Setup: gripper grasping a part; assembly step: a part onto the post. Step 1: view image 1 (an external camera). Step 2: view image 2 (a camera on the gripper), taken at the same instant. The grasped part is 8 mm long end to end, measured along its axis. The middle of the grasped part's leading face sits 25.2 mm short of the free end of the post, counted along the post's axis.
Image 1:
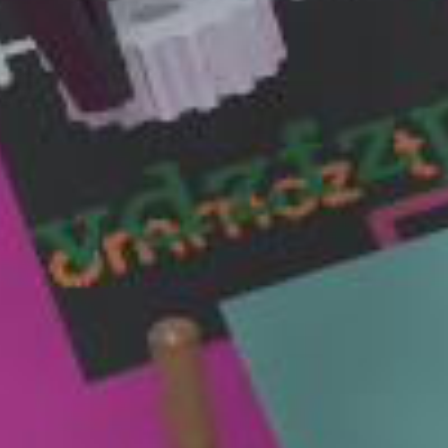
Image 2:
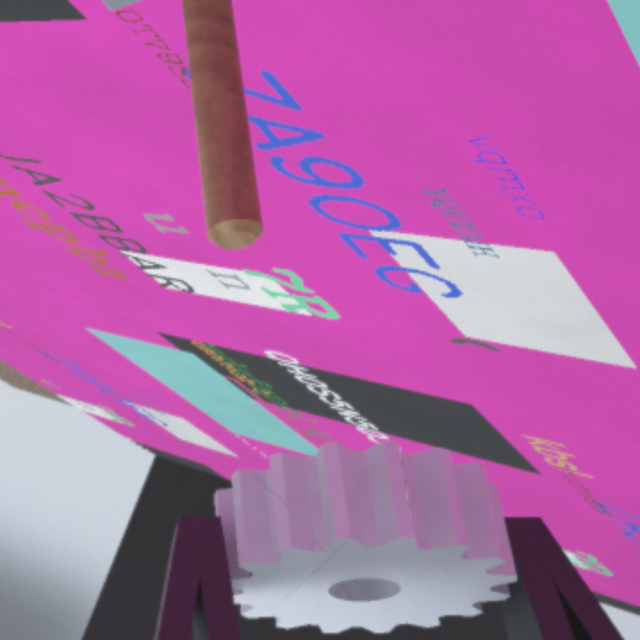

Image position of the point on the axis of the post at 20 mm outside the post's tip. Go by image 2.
(260, 437)
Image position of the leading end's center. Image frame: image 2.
(351, 499)
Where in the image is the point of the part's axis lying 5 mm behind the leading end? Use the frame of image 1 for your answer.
(163, 38)
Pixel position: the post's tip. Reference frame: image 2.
(236, 240)
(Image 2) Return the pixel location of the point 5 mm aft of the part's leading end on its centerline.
(359, 555)
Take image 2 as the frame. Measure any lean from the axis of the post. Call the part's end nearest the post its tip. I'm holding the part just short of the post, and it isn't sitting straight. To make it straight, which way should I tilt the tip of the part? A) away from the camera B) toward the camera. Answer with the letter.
B
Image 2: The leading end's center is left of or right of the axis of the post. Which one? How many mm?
Right, 7.0 mm
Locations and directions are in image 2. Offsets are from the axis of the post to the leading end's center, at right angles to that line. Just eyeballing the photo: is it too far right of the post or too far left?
It's too far right.
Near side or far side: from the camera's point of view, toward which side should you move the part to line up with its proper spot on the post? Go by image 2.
Near side
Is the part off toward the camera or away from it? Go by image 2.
away
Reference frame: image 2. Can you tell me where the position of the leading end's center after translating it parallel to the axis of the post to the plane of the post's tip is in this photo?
(310, 247)
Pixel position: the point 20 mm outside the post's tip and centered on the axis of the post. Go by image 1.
(139, 154)
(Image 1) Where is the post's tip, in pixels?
(171, 325)
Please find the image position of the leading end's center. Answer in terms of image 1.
(177, 82)
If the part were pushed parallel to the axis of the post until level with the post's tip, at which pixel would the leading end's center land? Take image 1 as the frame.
(215, 296)
